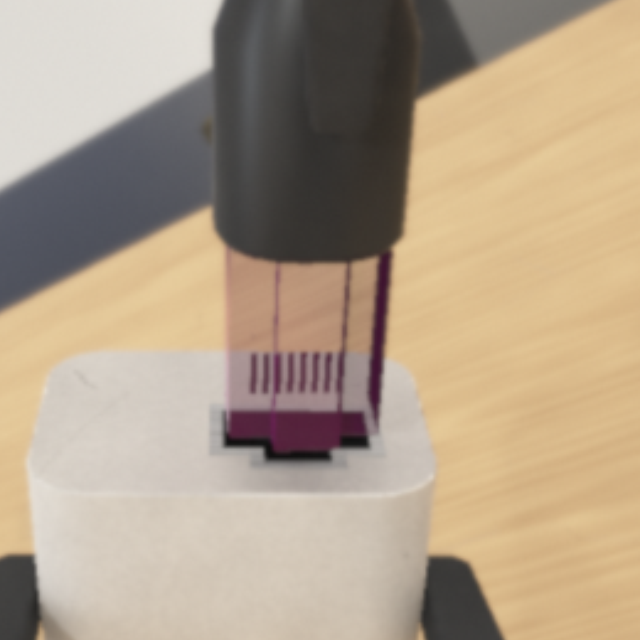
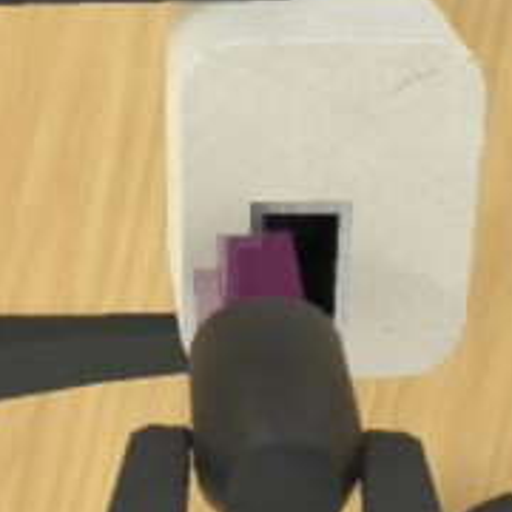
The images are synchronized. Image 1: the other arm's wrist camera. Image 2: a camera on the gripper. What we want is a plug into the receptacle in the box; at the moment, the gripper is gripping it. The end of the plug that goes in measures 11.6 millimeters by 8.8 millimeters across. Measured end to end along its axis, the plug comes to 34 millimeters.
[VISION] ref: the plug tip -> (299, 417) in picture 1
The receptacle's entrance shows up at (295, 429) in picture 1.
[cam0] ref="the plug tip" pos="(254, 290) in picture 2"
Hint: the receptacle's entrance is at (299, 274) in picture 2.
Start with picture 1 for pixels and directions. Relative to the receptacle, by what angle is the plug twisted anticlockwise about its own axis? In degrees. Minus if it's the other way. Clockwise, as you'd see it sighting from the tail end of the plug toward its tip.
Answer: 2.6
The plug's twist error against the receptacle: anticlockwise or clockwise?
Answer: The twist error is anticlockwise.
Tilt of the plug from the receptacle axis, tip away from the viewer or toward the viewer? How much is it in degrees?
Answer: 2.2° away
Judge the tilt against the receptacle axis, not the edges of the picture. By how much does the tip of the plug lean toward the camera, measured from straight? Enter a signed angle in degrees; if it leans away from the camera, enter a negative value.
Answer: -2.2°
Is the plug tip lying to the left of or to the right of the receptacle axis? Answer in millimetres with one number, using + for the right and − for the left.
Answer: 0.3
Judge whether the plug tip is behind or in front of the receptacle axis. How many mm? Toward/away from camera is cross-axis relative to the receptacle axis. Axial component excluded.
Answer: 4.5 mm in front
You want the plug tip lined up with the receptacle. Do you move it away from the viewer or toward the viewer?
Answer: away
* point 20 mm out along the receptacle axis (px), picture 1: (304, 185)
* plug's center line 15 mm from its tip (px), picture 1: (307, 231)
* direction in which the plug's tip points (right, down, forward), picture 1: [-0.01, 0.78, 0.62]
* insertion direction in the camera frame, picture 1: [-0.01, 0.80, 0.59]
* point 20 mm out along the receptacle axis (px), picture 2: (329, 376)
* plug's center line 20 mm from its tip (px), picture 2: (270, 398)
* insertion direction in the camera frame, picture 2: [-0.13, -0.55, 0.82]
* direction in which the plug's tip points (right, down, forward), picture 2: [-0.09, -0.55, 0.83]
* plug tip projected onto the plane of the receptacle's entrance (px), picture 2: (251, 275)
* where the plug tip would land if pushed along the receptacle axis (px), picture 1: (298, 454)
